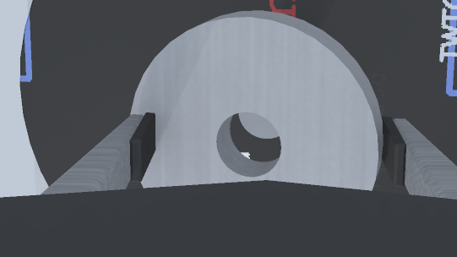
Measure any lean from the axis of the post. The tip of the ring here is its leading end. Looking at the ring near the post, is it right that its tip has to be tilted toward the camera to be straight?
No
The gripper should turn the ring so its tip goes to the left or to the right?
So the tip goes to the left.
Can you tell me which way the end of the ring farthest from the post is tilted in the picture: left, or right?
Left
